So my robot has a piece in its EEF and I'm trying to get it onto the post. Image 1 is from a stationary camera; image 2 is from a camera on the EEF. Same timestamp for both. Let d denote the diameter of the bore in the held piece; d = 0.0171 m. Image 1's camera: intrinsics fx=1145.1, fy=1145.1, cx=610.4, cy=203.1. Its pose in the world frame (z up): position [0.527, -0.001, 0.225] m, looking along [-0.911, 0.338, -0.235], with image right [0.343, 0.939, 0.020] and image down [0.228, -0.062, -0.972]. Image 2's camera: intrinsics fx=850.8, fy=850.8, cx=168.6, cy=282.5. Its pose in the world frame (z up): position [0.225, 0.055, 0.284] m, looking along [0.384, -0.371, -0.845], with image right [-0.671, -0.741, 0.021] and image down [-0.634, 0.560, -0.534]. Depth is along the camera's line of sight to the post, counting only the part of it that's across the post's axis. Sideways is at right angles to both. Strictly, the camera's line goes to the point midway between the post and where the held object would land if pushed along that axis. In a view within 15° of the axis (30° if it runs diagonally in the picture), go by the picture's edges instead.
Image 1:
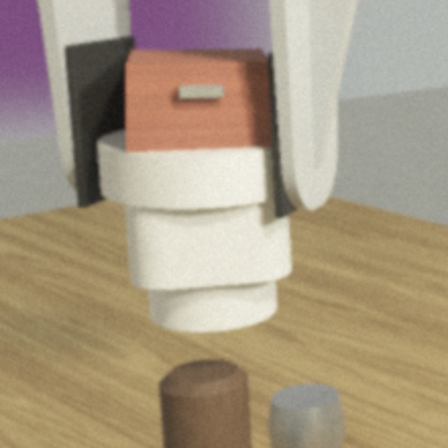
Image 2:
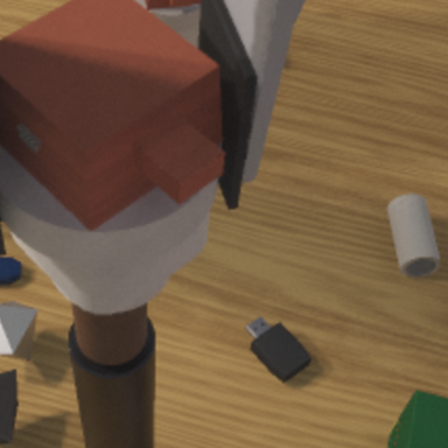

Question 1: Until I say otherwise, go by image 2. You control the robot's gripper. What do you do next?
Move the piece 1.0 mm to the left and 6.1 mm away from the viewer. Then push it straight on.
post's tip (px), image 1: [203, 371]
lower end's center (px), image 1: [214, 312]
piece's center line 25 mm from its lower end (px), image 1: [207, 189]
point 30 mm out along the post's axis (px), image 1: [193, 222]
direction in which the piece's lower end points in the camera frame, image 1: [-0.02, 0.97, 0.23]
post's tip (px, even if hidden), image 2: [106, 263]
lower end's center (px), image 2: [111, 260]
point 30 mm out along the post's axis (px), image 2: [99, 168]
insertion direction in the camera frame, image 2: [-0.02, 0.53, 0.85]
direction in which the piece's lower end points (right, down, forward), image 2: [-0.02, 0.53, 0.85]
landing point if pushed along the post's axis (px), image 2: [112, 287]
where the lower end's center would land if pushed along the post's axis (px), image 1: [217, 359]
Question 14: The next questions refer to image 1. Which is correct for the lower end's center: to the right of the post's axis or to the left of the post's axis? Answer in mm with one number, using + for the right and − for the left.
+2.8
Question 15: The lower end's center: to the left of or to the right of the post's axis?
right
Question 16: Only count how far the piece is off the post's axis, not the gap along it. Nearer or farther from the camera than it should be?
farther
